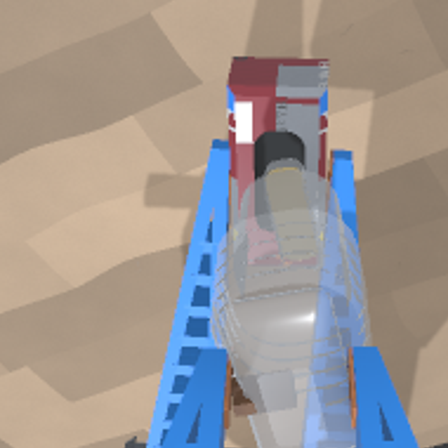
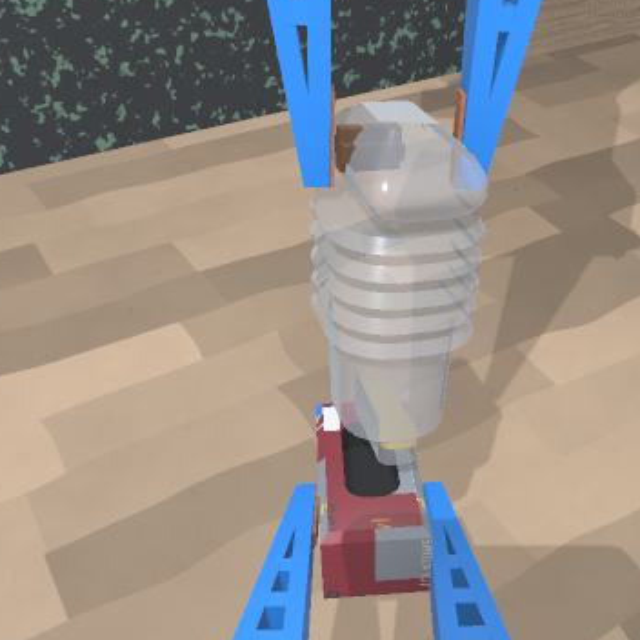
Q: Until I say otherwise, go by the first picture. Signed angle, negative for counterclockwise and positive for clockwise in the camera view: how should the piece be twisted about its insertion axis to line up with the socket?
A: 12°

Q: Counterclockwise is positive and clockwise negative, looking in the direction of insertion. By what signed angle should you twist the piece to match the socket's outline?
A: -12°

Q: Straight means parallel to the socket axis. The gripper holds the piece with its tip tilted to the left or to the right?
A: The tip is tilted to the left.

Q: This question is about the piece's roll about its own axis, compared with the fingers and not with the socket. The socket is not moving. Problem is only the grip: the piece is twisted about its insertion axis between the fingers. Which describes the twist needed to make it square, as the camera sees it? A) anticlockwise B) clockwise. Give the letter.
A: B

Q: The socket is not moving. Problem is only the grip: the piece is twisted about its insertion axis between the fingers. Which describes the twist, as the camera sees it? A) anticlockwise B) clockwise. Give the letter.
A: A

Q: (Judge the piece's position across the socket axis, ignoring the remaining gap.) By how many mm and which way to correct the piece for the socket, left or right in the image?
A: 3.1 mm left
